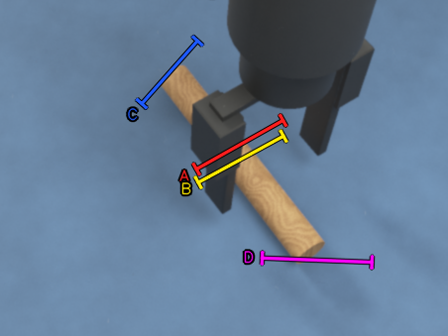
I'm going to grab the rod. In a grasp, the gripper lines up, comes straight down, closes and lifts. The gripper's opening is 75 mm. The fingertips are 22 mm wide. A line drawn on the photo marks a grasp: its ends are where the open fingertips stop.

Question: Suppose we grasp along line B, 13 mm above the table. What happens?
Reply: It's held firmly, and lifts cleanly.
